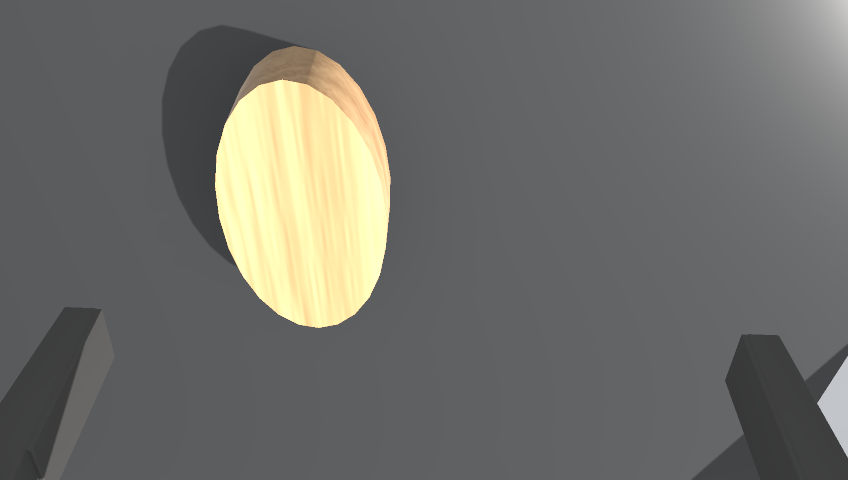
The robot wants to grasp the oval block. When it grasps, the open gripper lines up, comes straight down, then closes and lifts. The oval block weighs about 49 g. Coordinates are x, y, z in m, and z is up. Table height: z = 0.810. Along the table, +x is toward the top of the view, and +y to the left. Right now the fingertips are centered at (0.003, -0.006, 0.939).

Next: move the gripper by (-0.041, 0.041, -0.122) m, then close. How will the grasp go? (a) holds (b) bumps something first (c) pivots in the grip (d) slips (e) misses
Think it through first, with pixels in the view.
Open fingertips: (136, 156) and (467, 169)
Their height above the table: 0.008 m
Way in: clear.
The fingers overlap it by 0.014 m from their tips.
Width at the pads: 0.050 m
Once gripped, the pads press on it about 5° from head-on.
Weight: about 49 g
Center of mass: (307, 197), 0.011 m horizontally from the middle of where it's gripped
The pads can hold that.
Answer: a
